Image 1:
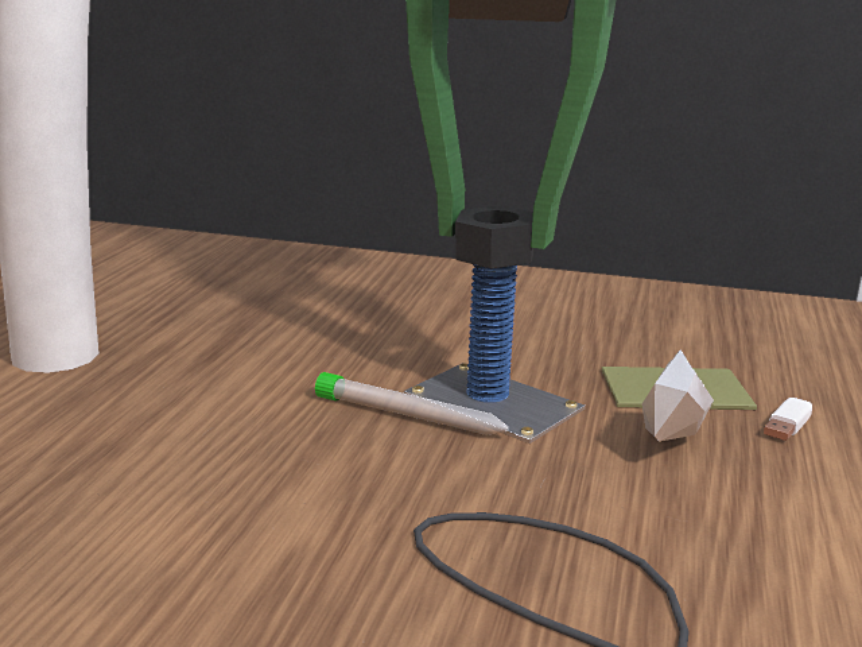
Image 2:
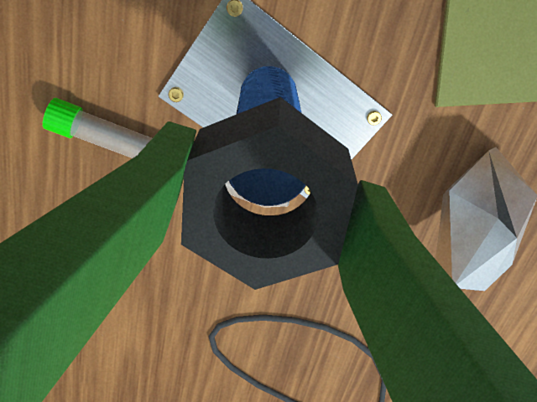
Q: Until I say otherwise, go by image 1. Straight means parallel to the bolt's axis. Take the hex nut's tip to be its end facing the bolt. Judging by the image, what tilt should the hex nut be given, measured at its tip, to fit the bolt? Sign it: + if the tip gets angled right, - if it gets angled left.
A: -2°
